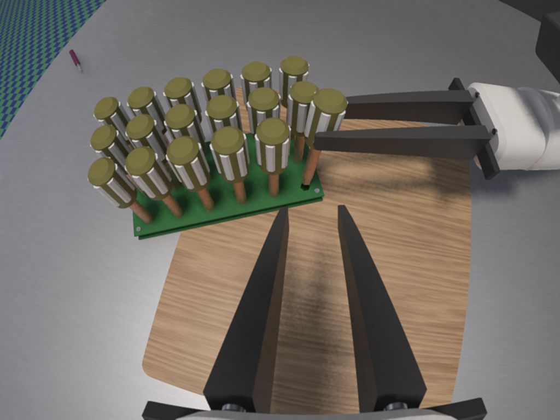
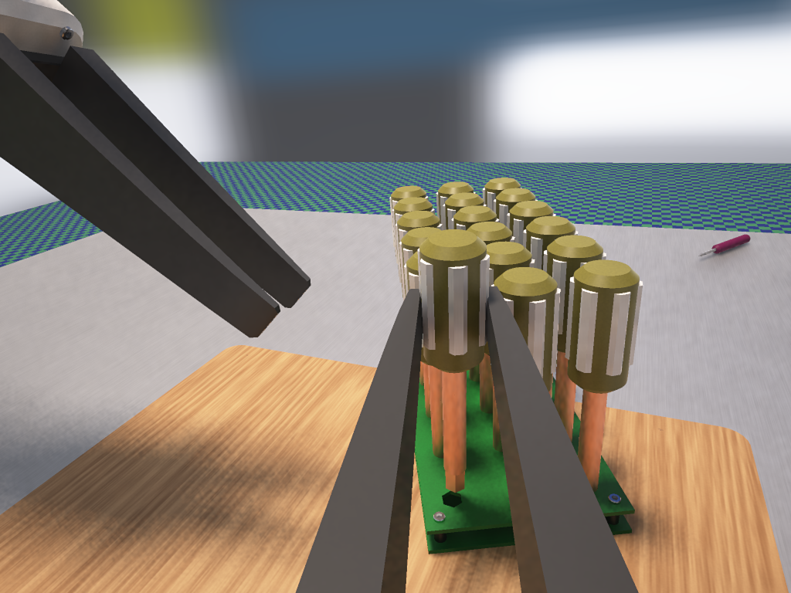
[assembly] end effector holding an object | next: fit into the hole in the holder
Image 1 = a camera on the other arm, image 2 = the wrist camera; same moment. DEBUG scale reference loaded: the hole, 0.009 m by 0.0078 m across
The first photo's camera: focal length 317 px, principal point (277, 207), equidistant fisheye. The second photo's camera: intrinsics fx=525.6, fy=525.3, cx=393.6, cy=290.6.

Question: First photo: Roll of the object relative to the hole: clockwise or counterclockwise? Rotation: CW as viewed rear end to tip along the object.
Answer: clockwise

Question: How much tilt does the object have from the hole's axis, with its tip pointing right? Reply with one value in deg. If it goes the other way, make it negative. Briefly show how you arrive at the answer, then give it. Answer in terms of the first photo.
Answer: Tip at (306, 181)
50 mm back along its center line: (315, 149)
If it were straight, that would be at (311, 150)
The difference has a component of 3.8 px right
At about 1.38 px/mm, that's 3.8 / 1.38 = 2.8 mm
Its rear end leans asin(2.8 / 50) = 3° that way, so its tip points left
Answer: -3

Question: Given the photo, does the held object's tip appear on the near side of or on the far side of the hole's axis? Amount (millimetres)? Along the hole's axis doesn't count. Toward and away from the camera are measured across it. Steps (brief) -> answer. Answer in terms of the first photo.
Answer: The first photo: tip at (306, 181), hole at (305, 186)
The second photo: tip at (455, 485), hole at (452, 499)
Let g be the gap along the axis, d the offset away from the first photo's camera, and s the offset to the right in the first photo
s ≈ -0.1 mm
In the first photo it looks 4.7 mm out along the axis: 0.44 g + 0.9 d = 4.7
In the second photo it looks 5.2 mm out along the axis: 0.7 g - 0.22 d - 0.68 s = 5.2
Solving: g = 7.8 mm, d = 1.4 mm
Answer: far side, 1.4 mm

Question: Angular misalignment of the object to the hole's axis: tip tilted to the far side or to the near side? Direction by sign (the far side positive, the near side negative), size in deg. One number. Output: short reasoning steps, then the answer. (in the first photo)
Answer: If it were straight, the object would be seen about 27° from end-on
It's seen about 30° from end-on
Its rear end leans 30 - 27 = 3° to the far side, so its tip points to the near side
Answer: -3
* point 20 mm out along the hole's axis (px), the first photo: (307, 176)
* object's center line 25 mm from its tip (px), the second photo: (454, 437)
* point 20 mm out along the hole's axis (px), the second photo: (450, 460)
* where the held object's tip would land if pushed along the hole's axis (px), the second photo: (455, 499)
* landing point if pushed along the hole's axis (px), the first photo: (305, 185)

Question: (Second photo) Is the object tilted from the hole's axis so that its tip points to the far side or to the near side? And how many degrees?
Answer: far side, 4°

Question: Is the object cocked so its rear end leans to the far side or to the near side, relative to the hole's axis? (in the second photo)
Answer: near side

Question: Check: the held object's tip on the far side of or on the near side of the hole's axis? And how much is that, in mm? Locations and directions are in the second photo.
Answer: near side, 0.3 mm
